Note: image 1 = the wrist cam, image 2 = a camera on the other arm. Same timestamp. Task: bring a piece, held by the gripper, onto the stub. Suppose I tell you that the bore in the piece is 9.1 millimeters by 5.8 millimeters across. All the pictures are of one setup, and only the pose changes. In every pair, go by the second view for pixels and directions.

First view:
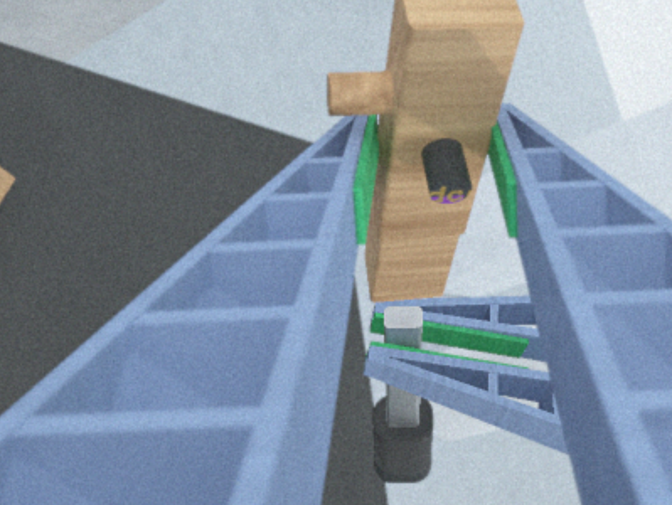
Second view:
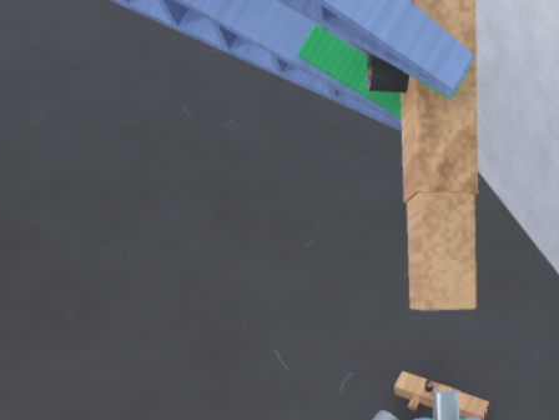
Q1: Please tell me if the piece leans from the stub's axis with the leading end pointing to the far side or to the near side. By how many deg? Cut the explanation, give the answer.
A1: Far side, 6.2°

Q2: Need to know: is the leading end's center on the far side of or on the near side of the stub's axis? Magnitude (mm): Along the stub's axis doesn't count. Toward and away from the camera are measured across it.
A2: 0.0 mm

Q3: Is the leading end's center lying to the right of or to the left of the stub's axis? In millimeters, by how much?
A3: Left, 0.3 mm

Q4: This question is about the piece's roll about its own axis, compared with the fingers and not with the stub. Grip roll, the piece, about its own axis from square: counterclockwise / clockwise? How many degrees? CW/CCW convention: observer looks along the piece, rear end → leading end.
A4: Counterclockwise, 8.0°

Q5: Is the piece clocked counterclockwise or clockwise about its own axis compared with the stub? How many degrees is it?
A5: Counterclockwise, 8.0°
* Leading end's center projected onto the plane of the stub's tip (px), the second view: (444, 391)

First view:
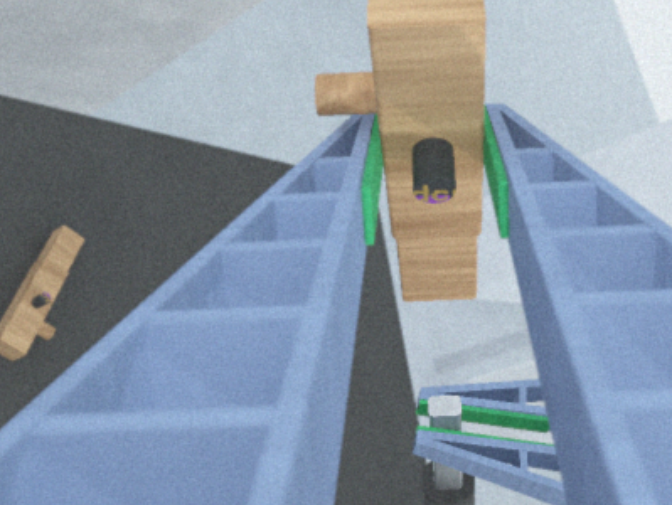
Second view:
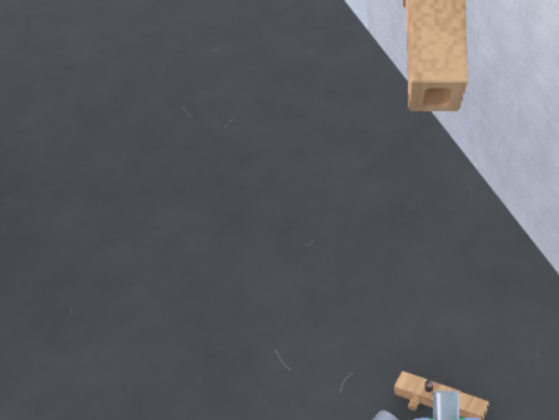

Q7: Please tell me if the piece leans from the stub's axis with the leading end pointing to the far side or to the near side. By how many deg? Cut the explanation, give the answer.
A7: 0.0°

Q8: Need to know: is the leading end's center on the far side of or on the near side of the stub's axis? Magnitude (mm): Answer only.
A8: 0.0 mm

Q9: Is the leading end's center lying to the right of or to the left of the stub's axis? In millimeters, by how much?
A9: 0.0 mm

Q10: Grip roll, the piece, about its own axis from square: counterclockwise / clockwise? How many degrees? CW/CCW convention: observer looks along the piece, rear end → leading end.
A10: 0.0°

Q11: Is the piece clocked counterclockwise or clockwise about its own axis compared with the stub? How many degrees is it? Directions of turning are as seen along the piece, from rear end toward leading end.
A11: 0.0°
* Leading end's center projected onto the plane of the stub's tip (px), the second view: (445, 391)

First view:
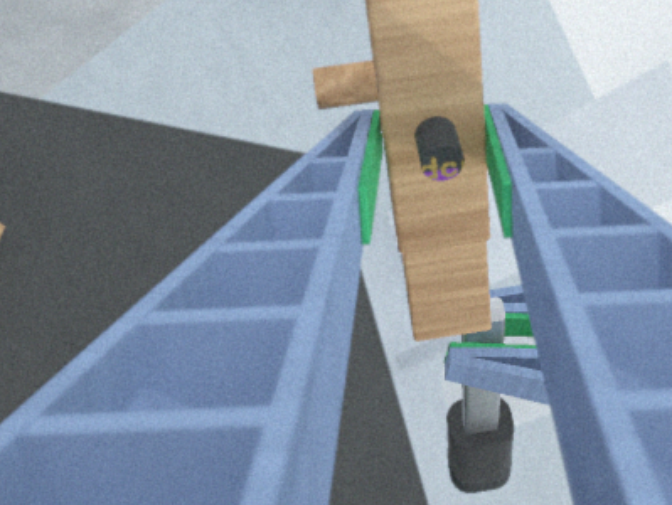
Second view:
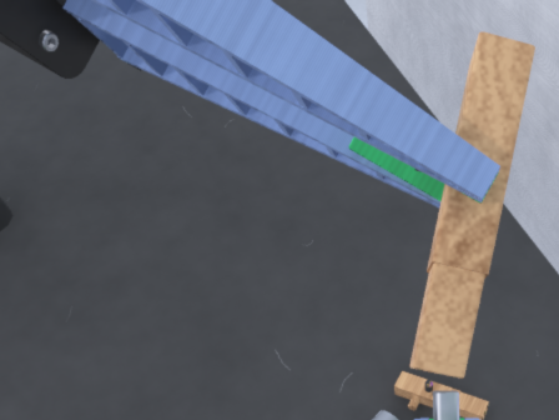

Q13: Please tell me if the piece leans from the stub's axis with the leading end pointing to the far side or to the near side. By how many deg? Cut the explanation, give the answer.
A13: Near side, 1.9°

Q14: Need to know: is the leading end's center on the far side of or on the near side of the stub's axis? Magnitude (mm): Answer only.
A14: Far side, 7.0 mm

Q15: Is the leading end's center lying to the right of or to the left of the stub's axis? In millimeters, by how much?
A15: Left, 2.1 mm

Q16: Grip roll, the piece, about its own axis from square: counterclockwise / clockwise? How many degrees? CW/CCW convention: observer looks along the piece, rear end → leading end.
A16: Counterclockwise, 6.6°

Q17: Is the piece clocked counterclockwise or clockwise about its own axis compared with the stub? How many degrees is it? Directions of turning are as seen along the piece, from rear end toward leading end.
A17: Counterclockwise, 0.2°
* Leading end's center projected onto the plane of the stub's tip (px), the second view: (435, 390)

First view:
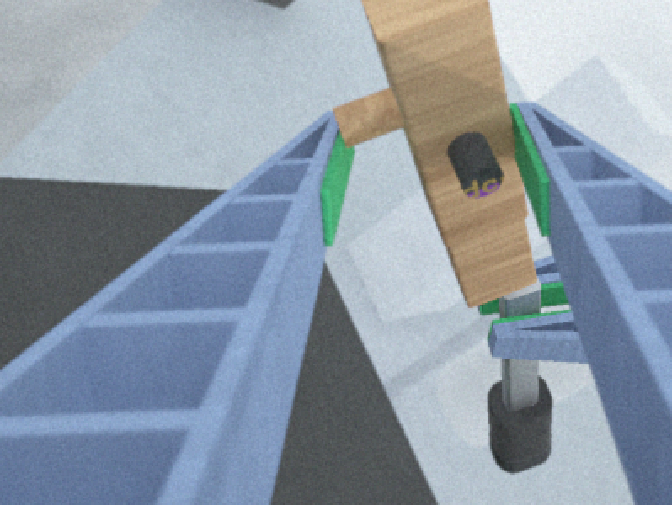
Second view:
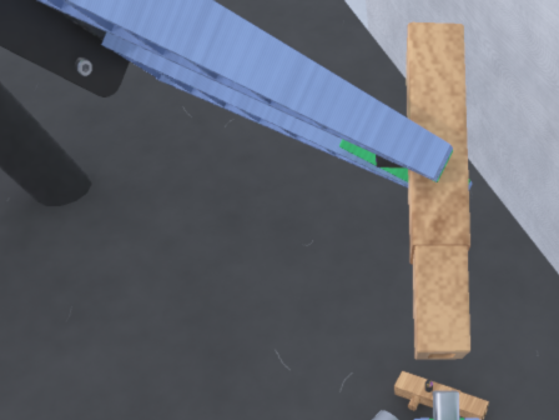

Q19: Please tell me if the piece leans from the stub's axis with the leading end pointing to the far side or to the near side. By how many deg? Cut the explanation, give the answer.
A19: Near side, 6.5°

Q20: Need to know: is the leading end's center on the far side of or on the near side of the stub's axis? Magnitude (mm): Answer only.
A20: Far side, 5.6 mm

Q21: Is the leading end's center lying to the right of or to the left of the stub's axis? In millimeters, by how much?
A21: Left, 0.7 mm

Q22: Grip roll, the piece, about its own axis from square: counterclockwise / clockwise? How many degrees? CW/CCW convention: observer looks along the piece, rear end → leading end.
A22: Counterclockwise, 15.6°

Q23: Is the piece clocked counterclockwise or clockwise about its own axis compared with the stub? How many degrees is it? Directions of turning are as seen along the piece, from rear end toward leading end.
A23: Clockwise, 0.5°
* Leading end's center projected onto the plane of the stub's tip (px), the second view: (442, 390)

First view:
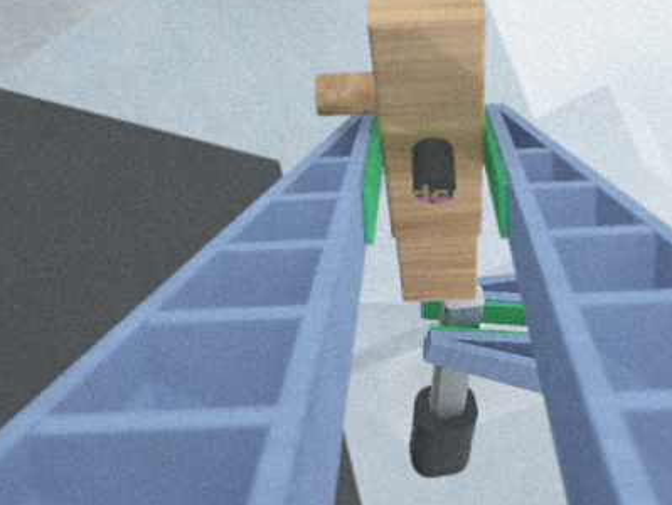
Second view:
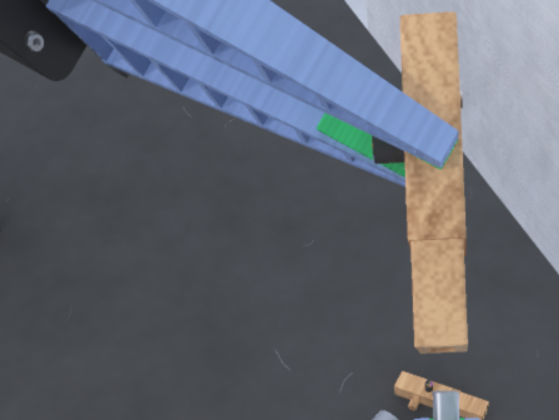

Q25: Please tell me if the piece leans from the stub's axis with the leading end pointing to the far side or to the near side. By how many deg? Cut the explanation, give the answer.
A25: Near side, 5.1°

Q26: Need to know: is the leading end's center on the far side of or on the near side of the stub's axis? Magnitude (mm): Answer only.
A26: Far side, 6.0 mm

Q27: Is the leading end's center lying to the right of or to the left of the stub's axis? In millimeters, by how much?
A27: Left, 0.4 mm

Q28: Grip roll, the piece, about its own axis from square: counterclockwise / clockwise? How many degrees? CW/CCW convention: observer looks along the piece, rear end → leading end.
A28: 0.0°

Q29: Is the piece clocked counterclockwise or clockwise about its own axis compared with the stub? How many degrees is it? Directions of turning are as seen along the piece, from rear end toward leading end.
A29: Clockwise, 7.5°
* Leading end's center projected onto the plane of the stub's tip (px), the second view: (443, 390)

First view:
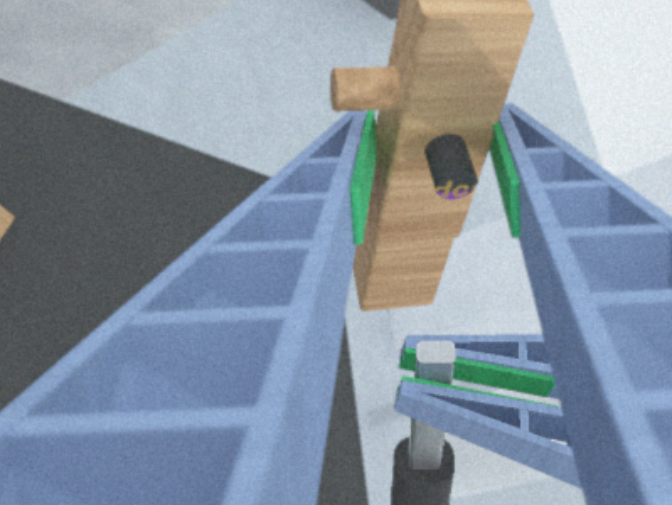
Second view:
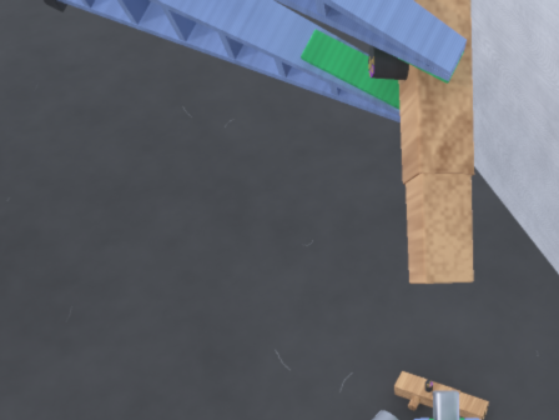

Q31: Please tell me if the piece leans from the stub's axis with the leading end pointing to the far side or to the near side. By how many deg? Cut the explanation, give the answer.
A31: Far side, 7.3°

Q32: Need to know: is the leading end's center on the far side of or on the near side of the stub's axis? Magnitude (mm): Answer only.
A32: Far side, 10.3 mm

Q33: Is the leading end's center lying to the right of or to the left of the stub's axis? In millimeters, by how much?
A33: Left, 0.4 mm

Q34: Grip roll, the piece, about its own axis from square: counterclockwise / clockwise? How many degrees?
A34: Counterclockwise, 11.3°

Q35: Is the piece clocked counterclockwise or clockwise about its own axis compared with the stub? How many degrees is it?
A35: Counterclockwise, 11.2°
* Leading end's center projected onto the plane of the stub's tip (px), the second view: (443, 389)
